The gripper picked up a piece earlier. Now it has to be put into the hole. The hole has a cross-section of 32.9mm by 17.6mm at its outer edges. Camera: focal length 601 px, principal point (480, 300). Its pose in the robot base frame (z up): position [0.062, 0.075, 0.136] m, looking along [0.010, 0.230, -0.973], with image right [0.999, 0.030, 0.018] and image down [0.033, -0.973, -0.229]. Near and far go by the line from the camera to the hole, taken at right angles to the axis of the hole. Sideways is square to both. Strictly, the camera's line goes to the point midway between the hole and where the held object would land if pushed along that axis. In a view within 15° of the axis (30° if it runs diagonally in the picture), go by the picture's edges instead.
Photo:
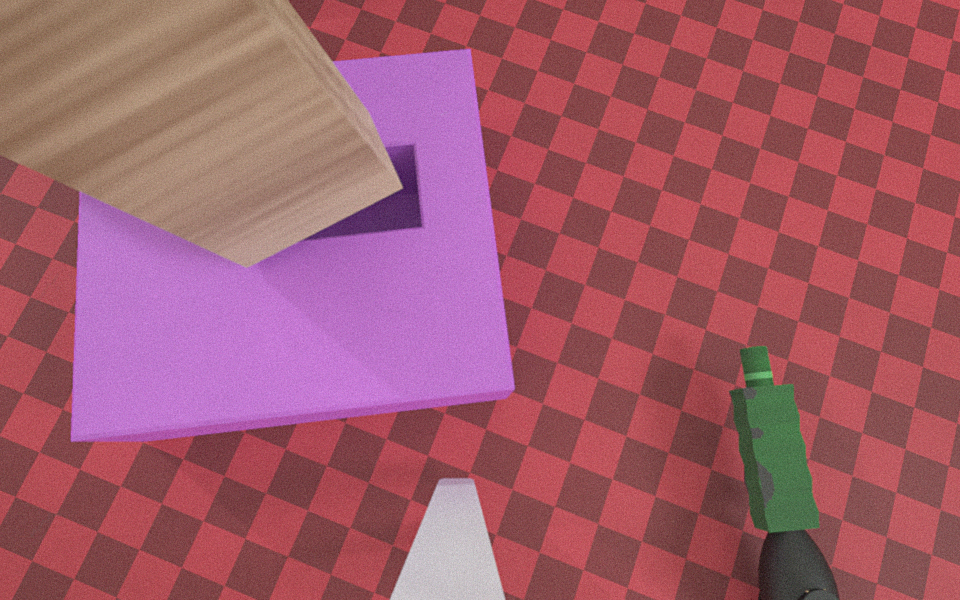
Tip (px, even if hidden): (311, 191)
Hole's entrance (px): (333, 192)
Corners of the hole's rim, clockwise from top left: (246, 159), (413, 142), (421, 226), (249, 244)
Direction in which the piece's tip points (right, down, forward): [0.19, 0.21, 0.96]
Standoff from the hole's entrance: 3.6 mm
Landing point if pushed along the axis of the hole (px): (316, 199)

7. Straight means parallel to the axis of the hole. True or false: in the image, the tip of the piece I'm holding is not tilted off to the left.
True

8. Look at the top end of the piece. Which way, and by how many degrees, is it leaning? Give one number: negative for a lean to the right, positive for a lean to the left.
+10.8°

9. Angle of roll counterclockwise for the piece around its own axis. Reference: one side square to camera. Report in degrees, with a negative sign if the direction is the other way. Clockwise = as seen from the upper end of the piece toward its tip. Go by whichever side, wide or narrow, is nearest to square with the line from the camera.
-25.3

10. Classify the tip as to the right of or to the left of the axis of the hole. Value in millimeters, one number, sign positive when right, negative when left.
-3.5

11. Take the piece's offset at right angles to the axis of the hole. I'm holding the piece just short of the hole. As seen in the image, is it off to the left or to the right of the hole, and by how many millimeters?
To the left, 3.5 mm

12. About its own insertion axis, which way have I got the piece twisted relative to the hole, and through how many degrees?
Counterclockwise, through 17.4 degrees.

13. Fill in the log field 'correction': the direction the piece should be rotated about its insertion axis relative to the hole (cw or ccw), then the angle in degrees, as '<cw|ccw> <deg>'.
cw 17.4

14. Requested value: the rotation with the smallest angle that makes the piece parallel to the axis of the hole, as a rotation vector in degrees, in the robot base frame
[-1, 12, 0]

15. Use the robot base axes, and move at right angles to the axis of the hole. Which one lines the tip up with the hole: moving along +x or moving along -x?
+x

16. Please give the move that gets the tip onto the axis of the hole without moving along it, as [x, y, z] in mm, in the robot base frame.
[3.2, 1.6, 0.0]

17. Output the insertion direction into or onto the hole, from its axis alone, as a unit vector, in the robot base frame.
[0.00, 0.00, -1.00]

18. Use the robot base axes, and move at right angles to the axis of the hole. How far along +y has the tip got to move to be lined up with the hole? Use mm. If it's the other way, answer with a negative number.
1.6
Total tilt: 12.0 deg
